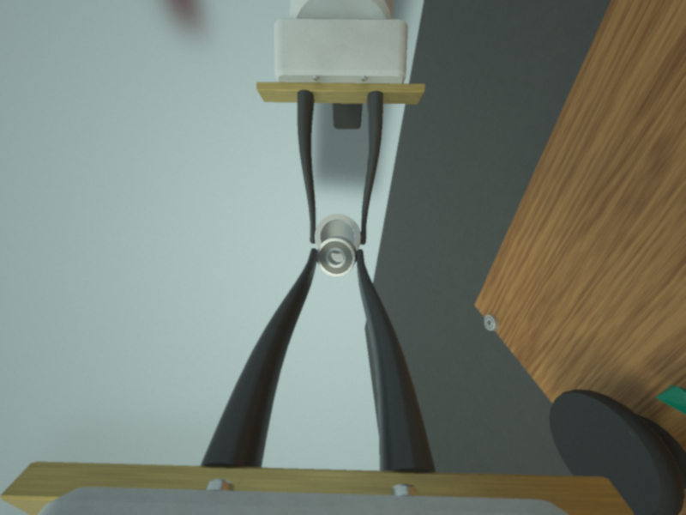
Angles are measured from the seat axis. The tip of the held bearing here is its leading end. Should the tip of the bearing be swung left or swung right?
It should be swung left.
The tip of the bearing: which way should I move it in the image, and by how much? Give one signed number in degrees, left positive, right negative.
11°
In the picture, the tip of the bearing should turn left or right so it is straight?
left
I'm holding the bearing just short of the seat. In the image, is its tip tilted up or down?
Up
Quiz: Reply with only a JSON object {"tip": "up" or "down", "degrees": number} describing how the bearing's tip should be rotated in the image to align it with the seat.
{"tip": "down", "degrees": 13}
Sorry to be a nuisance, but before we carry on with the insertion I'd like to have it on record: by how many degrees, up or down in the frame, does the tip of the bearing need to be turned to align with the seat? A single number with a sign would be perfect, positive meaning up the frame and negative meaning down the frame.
-13°
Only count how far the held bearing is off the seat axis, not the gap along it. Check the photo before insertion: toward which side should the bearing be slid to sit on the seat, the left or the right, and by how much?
The left, 1 mm
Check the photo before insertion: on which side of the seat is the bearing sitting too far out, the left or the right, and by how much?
The right, 1 mm
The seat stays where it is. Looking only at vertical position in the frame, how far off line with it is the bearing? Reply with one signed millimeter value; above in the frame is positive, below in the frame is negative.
-14 mm
